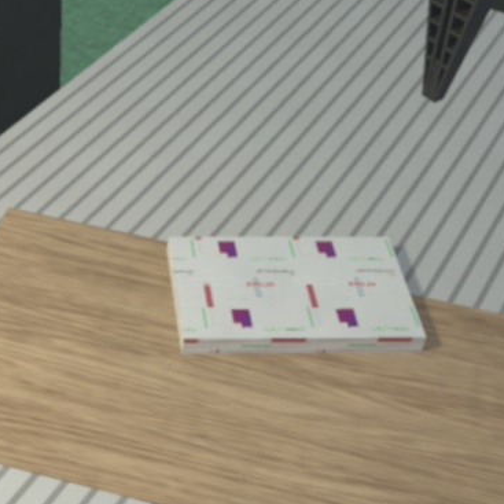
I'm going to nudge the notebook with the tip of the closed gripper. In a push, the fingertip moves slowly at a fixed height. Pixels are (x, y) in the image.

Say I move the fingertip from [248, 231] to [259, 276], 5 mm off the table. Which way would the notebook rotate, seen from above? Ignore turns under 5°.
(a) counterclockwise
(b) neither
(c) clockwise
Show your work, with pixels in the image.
In the image, it goes mostly down.
The center of mass is at [290, 292].
The push's line passes left of the center of mass.
Pushing down, left of the center of mass, turns it counterclockwise.
Answer: a
